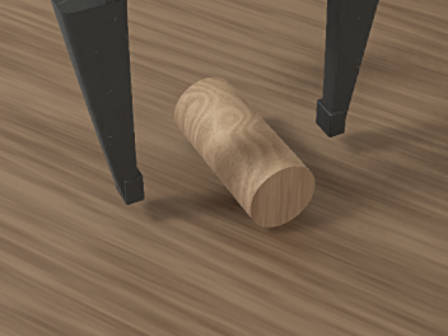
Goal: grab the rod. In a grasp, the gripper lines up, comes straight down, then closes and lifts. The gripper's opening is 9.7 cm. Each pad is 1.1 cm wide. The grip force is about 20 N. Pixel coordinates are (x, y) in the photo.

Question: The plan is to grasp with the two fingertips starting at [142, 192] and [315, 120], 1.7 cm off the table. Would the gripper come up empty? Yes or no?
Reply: No
